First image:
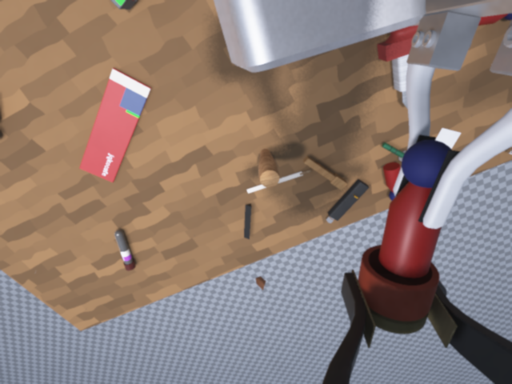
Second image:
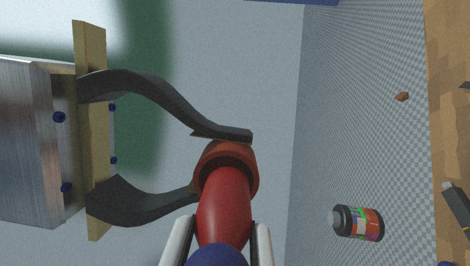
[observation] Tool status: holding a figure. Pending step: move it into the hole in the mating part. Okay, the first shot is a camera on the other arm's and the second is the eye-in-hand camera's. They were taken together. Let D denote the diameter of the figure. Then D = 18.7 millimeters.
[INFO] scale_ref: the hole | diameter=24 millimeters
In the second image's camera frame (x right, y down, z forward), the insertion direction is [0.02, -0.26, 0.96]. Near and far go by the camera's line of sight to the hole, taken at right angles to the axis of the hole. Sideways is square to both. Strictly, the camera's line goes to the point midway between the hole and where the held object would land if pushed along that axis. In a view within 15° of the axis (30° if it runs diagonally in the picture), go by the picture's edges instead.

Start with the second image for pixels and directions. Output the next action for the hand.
It's lined up and straight, so guide it straight in.
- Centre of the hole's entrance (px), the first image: (399, 264)
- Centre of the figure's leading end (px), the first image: (402, 263)
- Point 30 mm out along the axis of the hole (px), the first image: (415, 198)
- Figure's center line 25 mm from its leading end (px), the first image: (416, 209)
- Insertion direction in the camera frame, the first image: [0.00, 0.91, 0.42]
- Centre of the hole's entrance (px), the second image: (226, 181)
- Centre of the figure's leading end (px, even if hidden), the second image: (227, 185)
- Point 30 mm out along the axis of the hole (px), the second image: (219, 233)
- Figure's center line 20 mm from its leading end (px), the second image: (223, 216)
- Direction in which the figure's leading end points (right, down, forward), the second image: [0.02, -0.26, 0.96]
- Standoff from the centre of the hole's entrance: 0 mm
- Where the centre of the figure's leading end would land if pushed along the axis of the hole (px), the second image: (227, 185)
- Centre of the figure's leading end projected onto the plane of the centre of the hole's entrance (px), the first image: (402, 263)
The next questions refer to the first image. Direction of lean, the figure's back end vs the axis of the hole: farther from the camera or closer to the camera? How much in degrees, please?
0°
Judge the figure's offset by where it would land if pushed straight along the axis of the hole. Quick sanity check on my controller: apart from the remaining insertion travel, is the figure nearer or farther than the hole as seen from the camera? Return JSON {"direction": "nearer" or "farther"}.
{"direction": "farther"}
